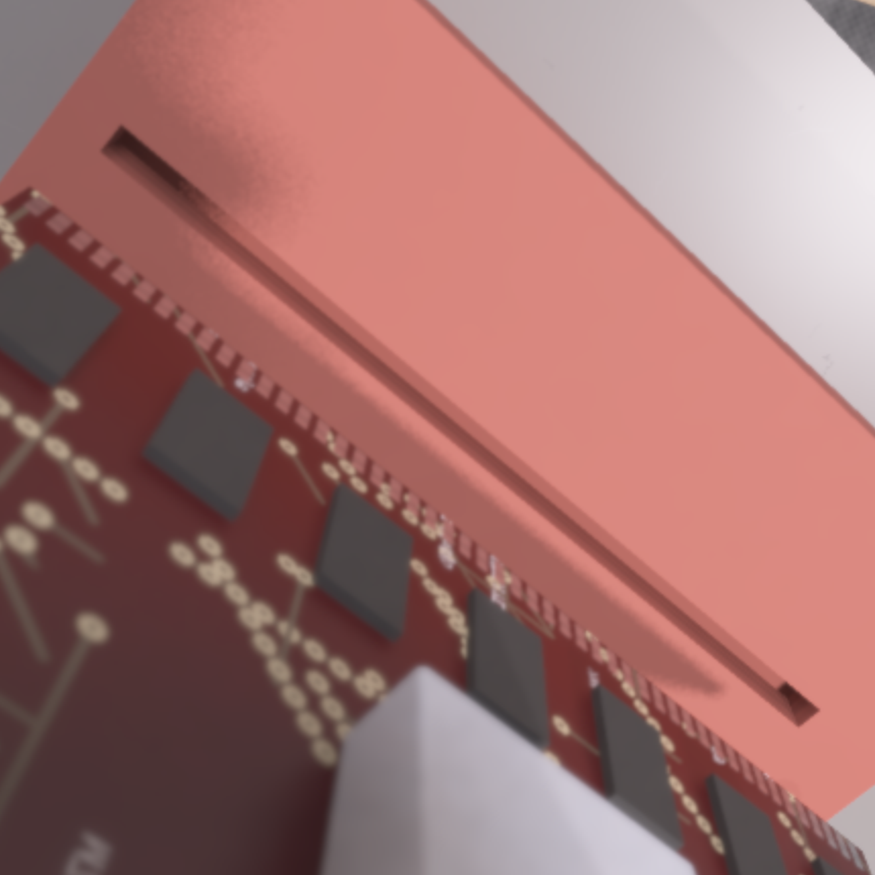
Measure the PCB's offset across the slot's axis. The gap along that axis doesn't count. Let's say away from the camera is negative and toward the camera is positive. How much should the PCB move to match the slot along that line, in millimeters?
-0.7 mm
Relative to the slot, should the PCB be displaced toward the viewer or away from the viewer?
Away from the viewer
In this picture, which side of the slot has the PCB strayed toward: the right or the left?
It has strayed toward the left.
